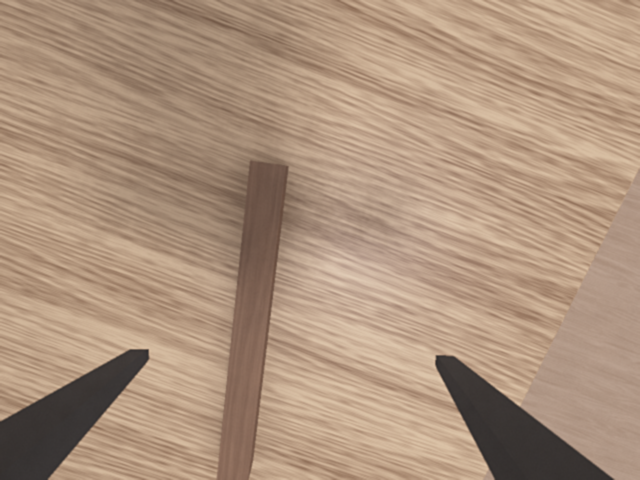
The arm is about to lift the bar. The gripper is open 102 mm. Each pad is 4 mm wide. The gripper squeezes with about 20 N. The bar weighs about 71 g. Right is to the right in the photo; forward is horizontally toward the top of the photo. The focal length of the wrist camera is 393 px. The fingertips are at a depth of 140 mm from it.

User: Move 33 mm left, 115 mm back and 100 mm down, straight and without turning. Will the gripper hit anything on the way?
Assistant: No.

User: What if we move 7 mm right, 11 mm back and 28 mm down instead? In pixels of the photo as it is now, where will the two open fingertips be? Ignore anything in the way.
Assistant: (196, 349) and (432, 354)

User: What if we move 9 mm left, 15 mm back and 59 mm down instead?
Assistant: (183, 329) and (383, 334)
